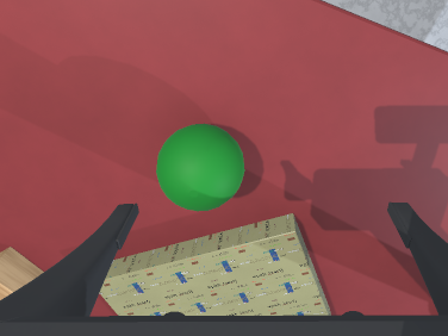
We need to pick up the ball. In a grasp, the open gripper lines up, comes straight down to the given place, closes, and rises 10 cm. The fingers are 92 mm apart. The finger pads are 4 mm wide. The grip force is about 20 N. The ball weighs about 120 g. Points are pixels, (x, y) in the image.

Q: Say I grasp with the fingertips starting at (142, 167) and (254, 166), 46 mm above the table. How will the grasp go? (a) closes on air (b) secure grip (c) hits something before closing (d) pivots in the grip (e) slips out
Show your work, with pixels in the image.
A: Way in: clear.
The fingers overlap it by 27 mm from their tips.
Width at the pads: 70 mm
Once gripped, the pads press on it about 10° from head-on.
Weight: about 120 g
Center of mass: (201, 166), 6 mm horizontally from the middle of where it's gripped
The pads can hold that.
Answer: b
